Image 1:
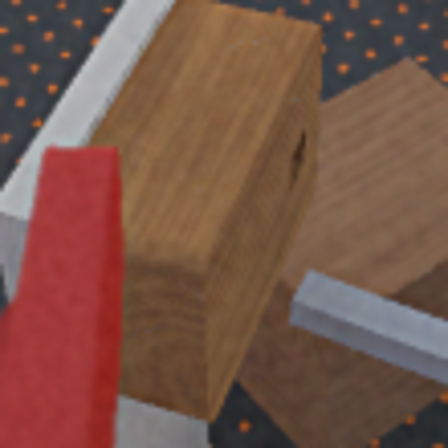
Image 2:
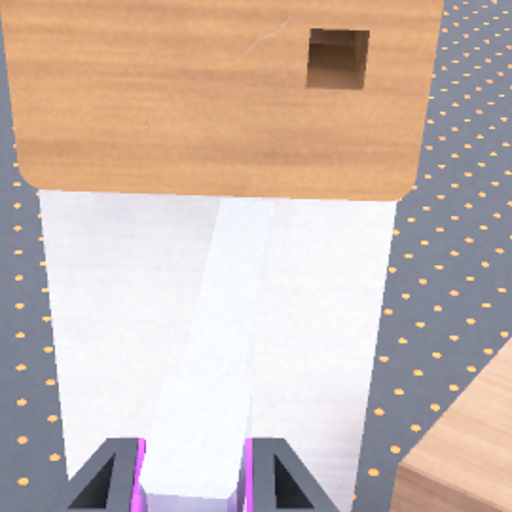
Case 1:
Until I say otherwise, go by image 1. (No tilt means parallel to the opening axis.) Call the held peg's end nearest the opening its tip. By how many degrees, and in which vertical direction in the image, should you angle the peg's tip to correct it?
7° down
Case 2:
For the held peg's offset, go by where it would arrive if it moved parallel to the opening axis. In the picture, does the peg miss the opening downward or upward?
It misses downward in the picture.
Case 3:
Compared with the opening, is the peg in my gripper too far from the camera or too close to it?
It's too far from the camera.
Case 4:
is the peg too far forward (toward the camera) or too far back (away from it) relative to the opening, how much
too far back, 11 mm
